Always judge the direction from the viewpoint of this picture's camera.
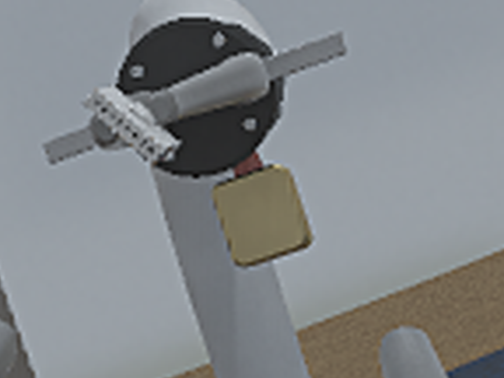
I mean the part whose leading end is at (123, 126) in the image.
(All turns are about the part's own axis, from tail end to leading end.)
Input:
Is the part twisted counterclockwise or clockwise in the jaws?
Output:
counterclockwise
